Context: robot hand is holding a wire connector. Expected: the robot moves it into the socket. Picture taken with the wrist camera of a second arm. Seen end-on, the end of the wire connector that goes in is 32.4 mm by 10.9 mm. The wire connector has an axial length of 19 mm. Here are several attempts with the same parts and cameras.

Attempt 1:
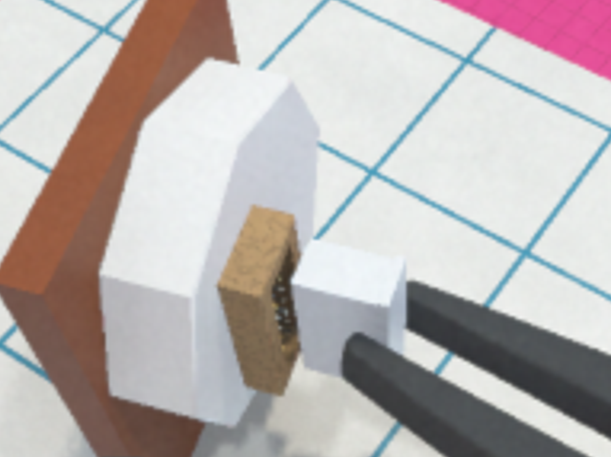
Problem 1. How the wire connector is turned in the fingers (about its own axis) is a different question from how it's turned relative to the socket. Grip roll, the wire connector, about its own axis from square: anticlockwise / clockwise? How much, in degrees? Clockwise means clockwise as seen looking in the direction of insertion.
Anticlockwise, 17°

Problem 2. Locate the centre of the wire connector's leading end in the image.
(305, 306)

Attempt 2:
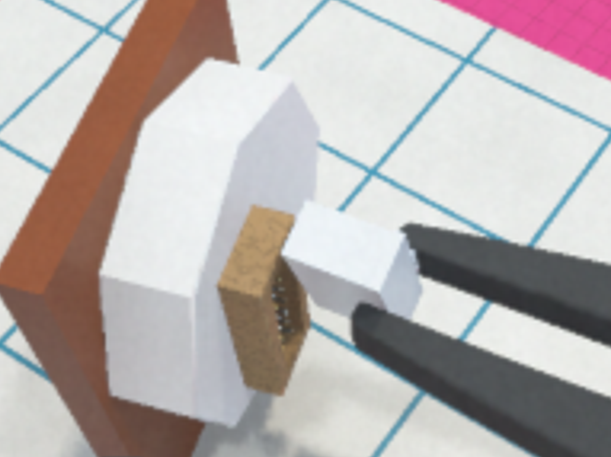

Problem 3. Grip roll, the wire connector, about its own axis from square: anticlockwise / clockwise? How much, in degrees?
Anticlockwise, 16°

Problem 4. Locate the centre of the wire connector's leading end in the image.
(310, 255)

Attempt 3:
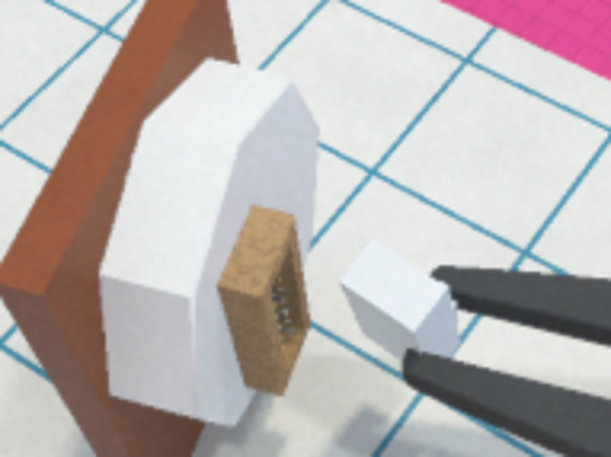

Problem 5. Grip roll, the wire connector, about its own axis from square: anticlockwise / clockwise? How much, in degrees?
Anticlockwise, 5°

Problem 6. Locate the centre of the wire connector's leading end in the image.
(365, 289)

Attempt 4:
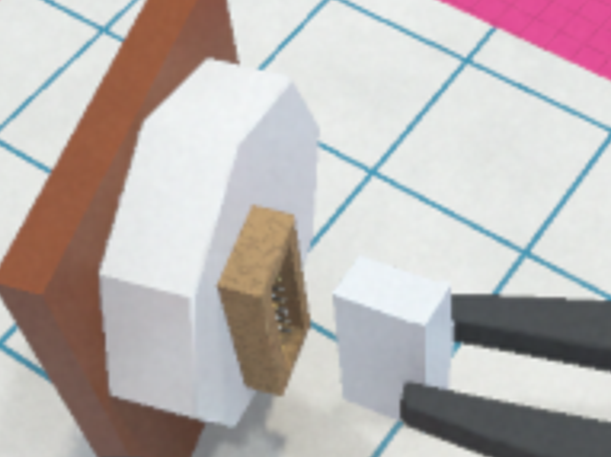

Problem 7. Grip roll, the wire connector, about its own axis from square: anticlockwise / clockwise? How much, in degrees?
Clockwise, 11°

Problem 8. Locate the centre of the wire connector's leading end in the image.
(350, 330)

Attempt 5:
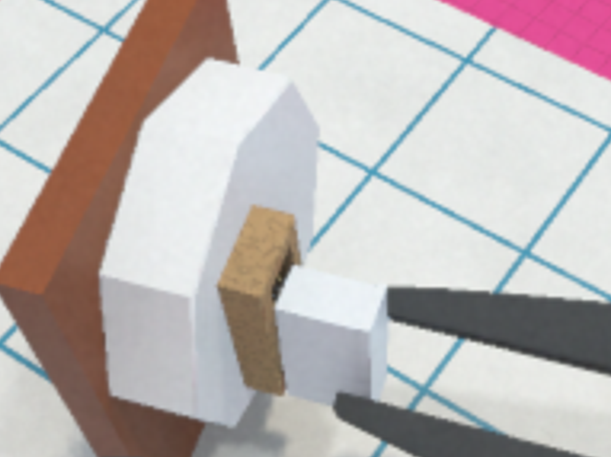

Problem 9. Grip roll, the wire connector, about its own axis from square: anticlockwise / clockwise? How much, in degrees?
Clockwise, 27°

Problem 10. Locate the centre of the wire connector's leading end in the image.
(289, 332)
